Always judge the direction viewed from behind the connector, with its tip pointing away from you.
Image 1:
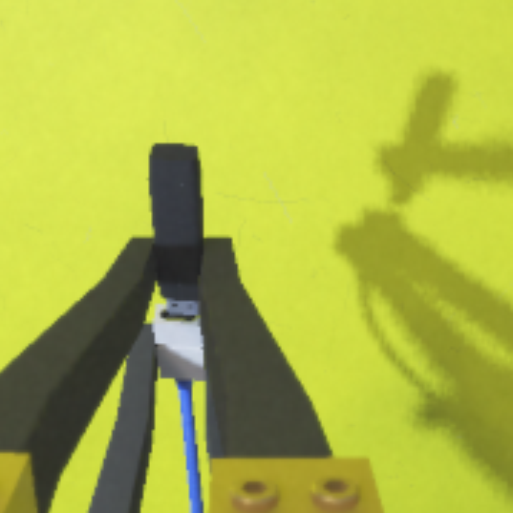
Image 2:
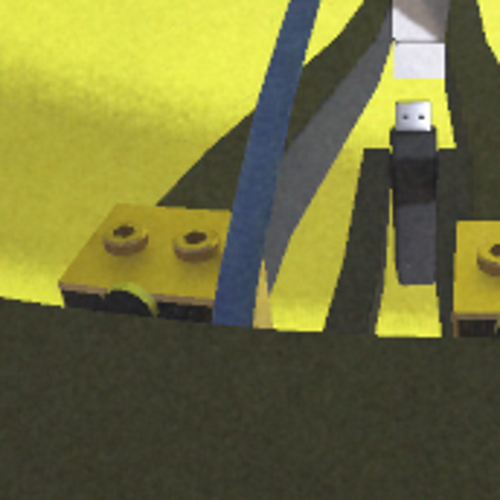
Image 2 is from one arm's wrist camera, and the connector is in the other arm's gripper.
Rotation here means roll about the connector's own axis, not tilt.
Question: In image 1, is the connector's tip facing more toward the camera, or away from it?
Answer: away
